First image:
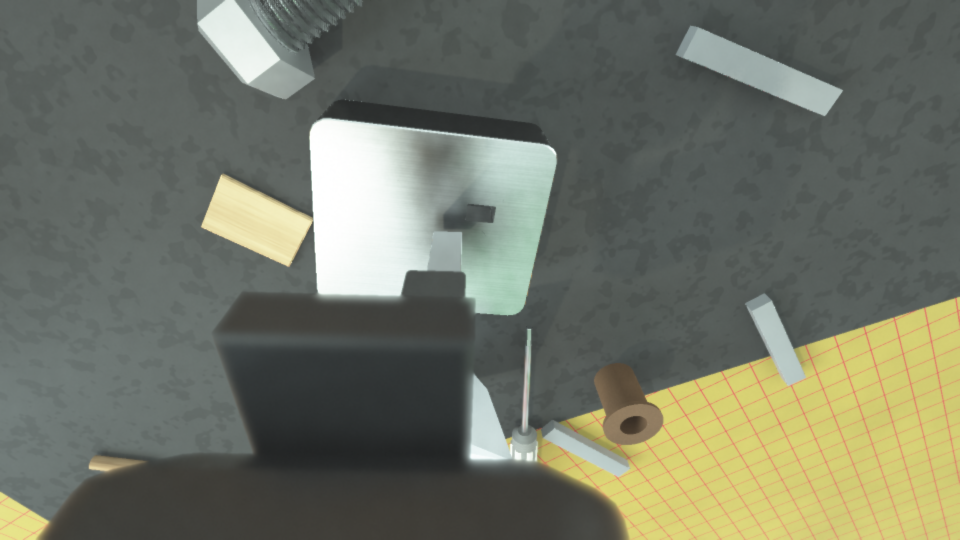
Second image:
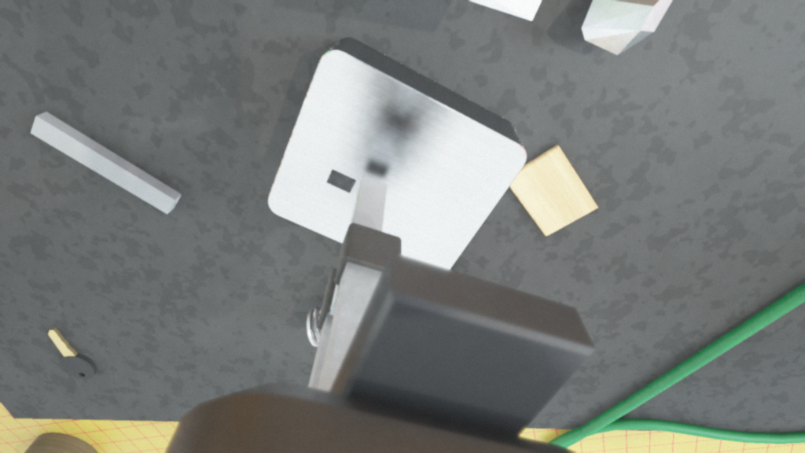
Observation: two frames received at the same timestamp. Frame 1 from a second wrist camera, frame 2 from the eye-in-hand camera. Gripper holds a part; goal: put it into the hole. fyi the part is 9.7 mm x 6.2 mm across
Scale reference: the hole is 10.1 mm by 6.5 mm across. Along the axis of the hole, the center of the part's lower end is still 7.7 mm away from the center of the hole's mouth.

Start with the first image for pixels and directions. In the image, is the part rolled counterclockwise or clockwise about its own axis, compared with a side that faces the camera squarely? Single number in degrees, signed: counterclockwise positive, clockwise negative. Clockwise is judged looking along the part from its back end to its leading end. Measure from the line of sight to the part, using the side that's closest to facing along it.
+6
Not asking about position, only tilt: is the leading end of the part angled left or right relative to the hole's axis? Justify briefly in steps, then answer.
Leading end at [447, 239]
20 mm back along its center line: [444, 268]
If it were straight, that would be at [447, 270]
The difference has a component of 3.0 px left
At about 3.28 px/mm, that's 3.0 / 3.28 = 0.9 mm
Its back end leans asin(0.9 / 20) = 3° that way, so its leading end points right
=> Right
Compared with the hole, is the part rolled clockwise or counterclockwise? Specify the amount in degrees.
6° counterclockwise
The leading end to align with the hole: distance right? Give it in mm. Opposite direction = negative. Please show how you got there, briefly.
Leading end at [447, 239], hole at [480, 213]
Gap along the axis ≈ 7.7 mm
Pushed straight in, it lands at [447, 229]
Its miss has a component of 33.8 px left
Scale that way ≈ 2.84 px/mm
Offset = 33.8 / 2.84 = 11.9 mm
=> +11.9
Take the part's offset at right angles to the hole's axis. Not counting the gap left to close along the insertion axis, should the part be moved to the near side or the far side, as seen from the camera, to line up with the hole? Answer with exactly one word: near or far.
near
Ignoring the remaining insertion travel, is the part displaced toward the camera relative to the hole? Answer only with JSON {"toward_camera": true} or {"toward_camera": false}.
{"toward_camera": false}
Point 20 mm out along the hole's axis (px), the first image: [484, 240]
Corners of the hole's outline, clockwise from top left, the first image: [467, 203], [496, 206], [493, 223], [465, 220]
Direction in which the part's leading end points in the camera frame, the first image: [-0.01, -0.49, 0.87]
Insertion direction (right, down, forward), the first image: [-0.06, -0.53, 0.85]
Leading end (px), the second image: [372, 186]
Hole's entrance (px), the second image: [341, 181]
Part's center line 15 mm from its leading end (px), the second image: [368, 209]
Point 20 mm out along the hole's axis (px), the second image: [330, 206]
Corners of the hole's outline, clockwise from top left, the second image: [332, 168], [356, 180], [350, 193], [325, 182]
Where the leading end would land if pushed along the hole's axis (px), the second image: [374, 177]
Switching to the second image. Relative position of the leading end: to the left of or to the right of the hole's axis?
Right
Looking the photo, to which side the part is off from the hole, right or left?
Right
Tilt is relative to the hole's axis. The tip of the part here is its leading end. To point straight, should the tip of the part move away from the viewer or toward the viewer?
away
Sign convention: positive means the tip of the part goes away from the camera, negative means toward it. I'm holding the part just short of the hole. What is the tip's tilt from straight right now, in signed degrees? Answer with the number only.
-2
